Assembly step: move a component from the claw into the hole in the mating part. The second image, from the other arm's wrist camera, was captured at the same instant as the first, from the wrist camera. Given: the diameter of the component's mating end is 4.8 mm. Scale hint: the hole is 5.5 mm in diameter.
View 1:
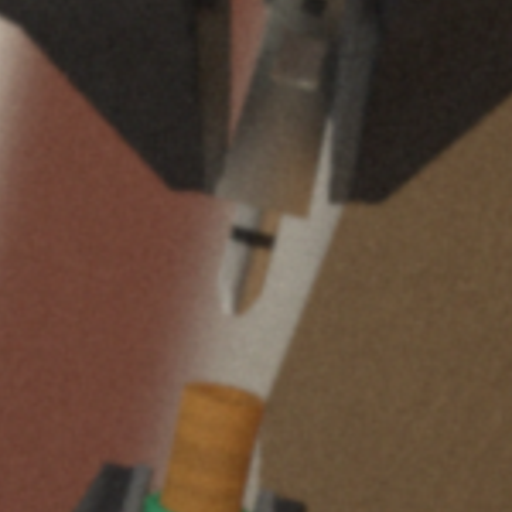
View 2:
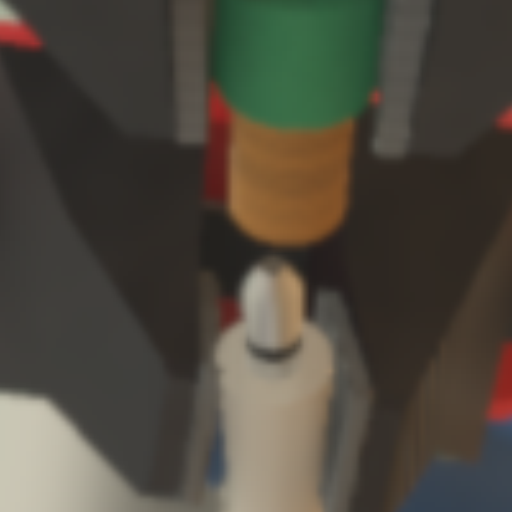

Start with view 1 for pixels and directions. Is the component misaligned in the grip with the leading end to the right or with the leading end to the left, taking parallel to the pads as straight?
Left
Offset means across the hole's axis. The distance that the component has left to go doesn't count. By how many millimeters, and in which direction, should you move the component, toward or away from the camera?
1.1 mm away from the camera
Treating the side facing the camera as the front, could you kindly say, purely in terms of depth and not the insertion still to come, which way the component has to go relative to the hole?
Toward the back
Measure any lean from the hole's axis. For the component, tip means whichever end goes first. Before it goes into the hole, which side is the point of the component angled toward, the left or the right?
It's angled toward the left.
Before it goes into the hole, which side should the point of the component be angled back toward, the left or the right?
It should be angled back toward the right.
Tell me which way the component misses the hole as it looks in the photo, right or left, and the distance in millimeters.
Left, 0.9 millimeters
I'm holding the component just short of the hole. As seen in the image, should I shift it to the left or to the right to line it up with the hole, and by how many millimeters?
To the right, 0.9 mm
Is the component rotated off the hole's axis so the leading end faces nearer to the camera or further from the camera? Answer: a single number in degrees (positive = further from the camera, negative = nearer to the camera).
-1
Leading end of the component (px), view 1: (233, 314)
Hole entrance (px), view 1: (224, 393)
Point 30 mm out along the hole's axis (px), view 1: (283, 114)
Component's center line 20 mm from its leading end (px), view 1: (282, 127)
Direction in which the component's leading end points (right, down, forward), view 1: [-0.26, 0.97, 0.05]
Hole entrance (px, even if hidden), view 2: (287, 202)
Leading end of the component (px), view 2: (272, 266)
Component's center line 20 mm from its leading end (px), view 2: (274, 421)
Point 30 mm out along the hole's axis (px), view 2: (272, 437)
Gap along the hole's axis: 8.6 mm
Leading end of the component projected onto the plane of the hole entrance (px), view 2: (276, 191)
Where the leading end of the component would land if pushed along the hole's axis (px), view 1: (216, 394)
